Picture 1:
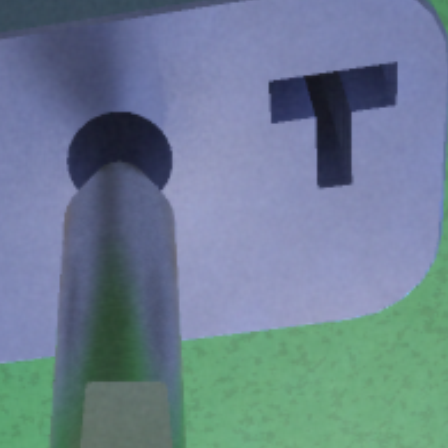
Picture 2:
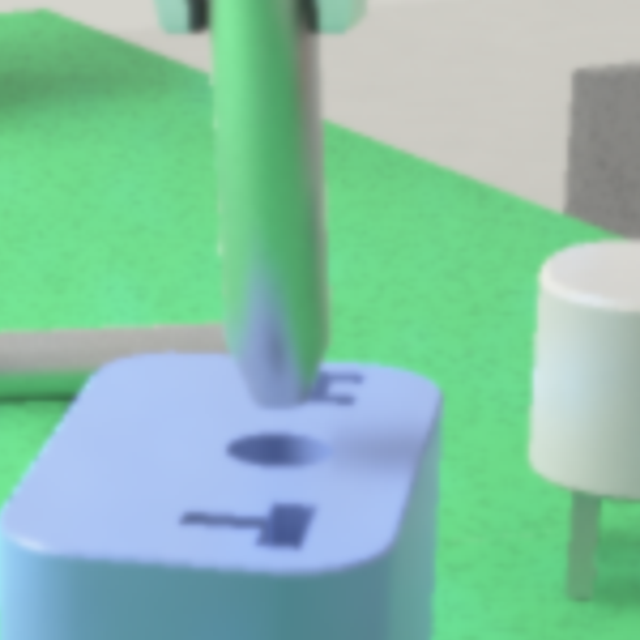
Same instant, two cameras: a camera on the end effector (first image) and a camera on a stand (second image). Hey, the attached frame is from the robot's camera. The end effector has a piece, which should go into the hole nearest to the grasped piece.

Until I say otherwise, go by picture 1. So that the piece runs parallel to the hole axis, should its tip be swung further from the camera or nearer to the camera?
Further
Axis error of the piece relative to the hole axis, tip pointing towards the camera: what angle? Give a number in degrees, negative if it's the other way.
+4.2
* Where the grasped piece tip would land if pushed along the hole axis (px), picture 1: (119, 161)
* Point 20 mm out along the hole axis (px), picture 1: (119, 249)
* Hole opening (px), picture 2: (278, 450)
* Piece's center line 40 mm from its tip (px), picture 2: (266, 76)
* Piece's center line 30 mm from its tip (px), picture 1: (118, 354)
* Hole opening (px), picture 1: (119, 162)
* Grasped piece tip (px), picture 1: (119, 186)
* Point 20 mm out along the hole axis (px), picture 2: (283, 292)
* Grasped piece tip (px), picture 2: (281, 401)
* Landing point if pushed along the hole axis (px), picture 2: (279, 450)
